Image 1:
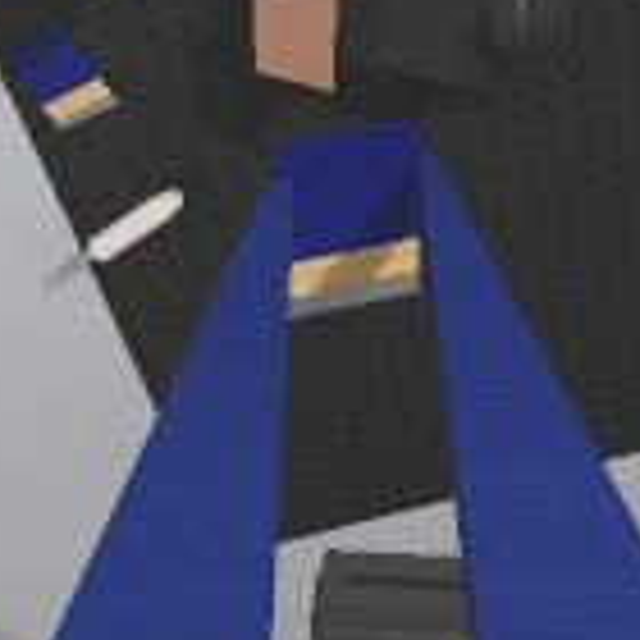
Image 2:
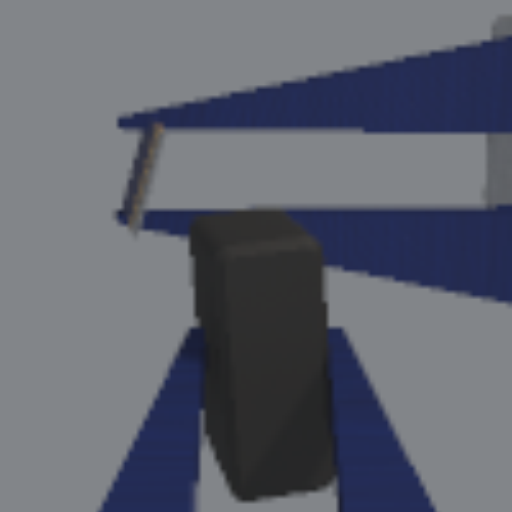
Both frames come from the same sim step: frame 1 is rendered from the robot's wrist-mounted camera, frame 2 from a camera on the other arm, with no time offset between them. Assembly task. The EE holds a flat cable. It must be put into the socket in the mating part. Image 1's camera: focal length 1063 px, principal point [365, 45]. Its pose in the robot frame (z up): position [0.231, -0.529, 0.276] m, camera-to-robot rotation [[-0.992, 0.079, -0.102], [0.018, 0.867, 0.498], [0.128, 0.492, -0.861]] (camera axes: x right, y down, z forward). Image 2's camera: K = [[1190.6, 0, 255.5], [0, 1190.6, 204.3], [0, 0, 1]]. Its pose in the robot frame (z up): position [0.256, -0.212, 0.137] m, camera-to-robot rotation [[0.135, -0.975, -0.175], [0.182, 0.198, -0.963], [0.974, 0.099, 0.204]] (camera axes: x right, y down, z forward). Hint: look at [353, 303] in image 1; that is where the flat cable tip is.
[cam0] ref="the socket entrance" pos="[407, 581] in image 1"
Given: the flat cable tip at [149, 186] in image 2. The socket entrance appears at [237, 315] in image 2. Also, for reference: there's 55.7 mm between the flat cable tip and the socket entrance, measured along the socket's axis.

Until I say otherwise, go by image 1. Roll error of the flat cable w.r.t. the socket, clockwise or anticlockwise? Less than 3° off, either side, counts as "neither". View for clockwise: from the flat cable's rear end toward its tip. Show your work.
Across its tip, its midline runs from [288, 317] to [416, 289]
Matched to the socket, that would run from [287, 300] to [420, 306]
So it's rolled about 20° anticlockwise
Final answer: Anticlockwise
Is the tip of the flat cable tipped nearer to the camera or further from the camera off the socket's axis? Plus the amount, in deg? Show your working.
Tip at [353, 303]
20 mm back along its center line: [349, 193]
If it were straight, that would be at [349, 190]
The difference has a component of 3.1 px nearer to the camera
At about 4.36 px/mm, that's 3.1 / 4.36 = 0.7 mm
Its rear end leans asin(0.7 / 20) = 2° that way, so its tip points further from the camera
Final answer: 2° further
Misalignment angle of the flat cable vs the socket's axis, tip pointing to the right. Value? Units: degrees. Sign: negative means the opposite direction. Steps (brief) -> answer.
Tip at [353, 303]
20 mm back along its center line: [349, 193]
If it were straight, that would be at [349, 190]
The difference has a component of 0.1 px to the left
At about 7.38 px/mm, that's 0.1 / 7.38 = 0.0 mm
Its rear end leans asin(0.0 / 20) = 0° that way
Final answer: 0
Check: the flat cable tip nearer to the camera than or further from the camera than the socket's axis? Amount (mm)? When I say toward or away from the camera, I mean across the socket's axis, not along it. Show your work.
Image 1: tip at [353, 303], socket at [407, 581]
Image 2: tip at [149, 186], socket at [237, 315]
Let g be the gap along the axis, d the offset away from image 1's camera, and s the offset to the right in image 1
s ≈ -7.4 mm
In image 1 it looks 35.8 mm out along the axis: 0.58 g + 0.82 d + 0.03 s = 35.8
In image 2 it looks 0.1 mm across the axis (right is positive): -0.83 d - 0.55 s = 0.1
Solving: g = 55.3 mm, d = 4.8 mm
Final answer: 4.8 mm further
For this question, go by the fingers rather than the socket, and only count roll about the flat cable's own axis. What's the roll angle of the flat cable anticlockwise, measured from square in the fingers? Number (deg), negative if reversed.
14
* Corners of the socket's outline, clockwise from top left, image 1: [345, 571], [469, 579], [469, 590], [344, 582]
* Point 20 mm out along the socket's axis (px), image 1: [406, 498]
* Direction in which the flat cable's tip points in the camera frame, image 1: [0.02, 0.87, 0.50]
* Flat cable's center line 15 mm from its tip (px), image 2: [142, 171]
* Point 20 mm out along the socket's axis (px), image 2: [211, 276]
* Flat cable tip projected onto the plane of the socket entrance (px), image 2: [203, 263]
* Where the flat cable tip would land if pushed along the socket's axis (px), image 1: [362, 556]
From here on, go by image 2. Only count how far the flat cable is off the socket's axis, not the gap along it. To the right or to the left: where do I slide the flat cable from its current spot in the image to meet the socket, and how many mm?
To the right, 4.6 mm
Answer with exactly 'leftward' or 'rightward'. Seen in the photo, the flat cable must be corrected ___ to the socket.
rightward
